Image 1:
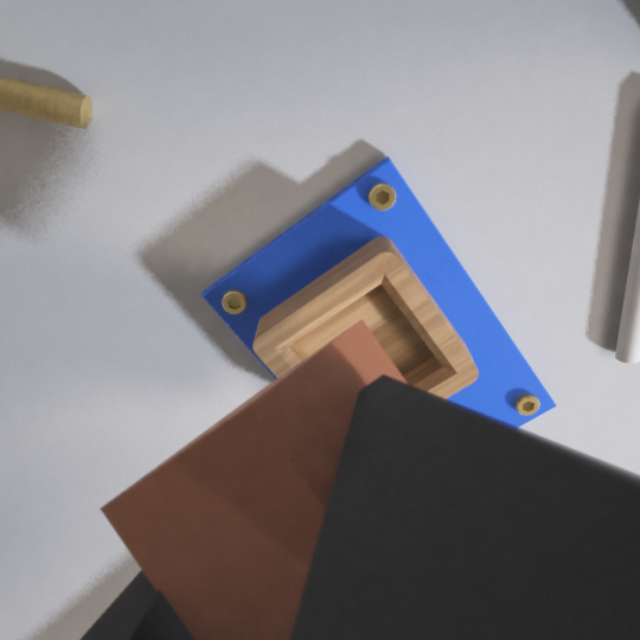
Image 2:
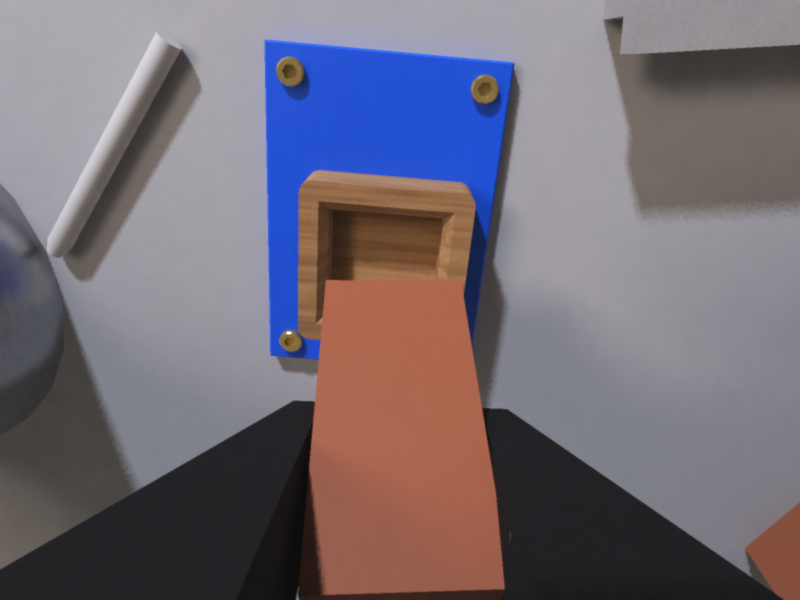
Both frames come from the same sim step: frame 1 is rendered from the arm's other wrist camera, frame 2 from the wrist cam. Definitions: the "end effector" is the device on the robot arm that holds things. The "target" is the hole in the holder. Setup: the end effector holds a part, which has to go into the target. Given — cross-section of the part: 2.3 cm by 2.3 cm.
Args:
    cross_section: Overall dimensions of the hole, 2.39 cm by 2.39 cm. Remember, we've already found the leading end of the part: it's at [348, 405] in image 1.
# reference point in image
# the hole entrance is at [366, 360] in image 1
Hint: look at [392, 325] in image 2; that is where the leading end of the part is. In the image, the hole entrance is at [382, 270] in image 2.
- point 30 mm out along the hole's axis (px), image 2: [372, 336]
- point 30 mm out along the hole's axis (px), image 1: [377, 445]
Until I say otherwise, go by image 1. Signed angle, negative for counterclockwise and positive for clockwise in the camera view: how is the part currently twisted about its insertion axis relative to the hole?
-2.6°
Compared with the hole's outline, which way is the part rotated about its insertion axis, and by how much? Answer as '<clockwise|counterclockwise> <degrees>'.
counterclockwise 2.6
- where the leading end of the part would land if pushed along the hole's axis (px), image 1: [345, 356]
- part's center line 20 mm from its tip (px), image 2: [395, 418]
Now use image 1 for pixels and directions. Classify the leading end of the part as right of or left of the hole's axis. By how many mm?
left, 4.3 mm
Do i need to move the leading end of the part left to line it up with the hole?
no
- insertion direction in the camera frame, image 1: [0.01, -0.41, 0.91]
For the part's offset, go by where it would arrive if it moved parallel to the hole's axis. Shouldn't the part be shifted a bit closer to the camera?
No
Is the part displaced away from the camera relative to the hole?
No
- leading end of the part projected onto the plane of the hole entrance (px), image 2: [395, 286]
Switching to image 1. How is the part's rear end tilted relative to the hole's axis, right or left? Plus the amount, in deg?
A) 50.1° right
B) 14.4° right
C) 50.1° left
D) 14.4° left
D
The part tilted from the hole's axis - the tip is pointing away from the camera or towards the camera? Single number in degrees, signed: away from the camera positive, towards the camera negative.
15.5
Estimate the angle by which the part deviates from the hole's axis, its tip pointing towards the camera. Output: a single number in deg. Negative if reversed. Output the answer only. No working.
-15.5
